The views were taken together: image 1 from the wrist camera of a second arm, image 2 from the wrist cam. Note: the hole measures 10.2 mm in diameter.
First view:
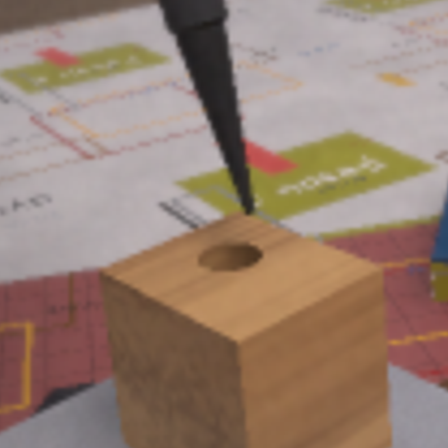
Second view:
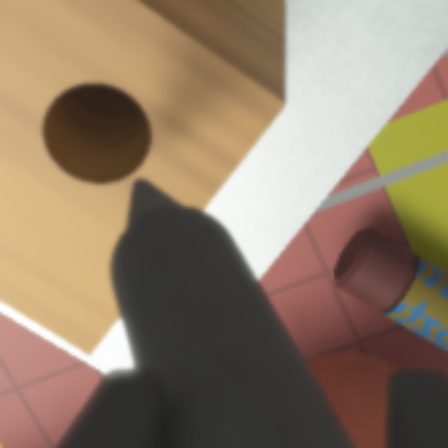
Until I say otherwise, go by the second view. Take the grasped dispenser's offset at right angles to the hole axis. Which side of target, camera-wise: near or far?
Far.
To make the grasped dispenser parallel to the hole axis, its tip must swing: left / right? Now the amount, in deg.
Right, 6.0°
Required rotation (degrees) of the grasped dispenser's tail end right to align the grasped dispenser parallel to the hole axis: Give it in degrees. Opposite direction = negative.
-6.0
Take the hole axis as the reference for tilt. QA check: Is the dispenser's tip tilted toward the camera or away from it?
The tip is tilted 14.6° away from the camera.
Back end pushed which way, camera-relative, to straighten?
Away from the camera.
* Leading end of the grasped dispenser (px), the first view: x=250, y=213
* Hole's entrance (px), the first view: x=230, y=256
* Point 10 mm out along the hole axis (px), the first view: x=224, y=197
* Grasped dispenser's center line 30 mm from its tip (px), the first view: x=199, y=29
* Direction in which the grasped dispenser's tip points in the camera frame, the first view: [0.26, 0.96, 0.10]
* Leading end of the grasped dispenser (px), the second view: x=141, y=186
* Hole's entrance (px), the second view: x=97, y=134
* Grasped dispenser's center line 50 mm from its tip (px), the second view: x=206, y=342
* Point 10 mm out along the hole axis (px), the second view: x=87, y=179
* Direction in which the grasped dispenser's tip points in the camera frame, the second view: [-0.20, -0.34, 0.92]
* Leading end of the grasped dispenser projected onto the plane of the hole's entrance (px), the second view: x=145, y=162
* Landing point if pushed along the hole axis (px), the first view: x=253, y=245
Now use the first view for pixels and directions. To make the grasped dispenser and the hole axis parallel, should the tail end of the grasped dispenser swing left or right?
Right
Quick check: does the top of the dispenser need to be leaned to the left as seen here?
No.
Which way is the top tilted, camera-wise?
Away from the camera.
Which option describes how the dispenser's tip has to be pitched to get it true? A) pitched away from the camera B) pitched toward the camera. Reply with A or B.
A
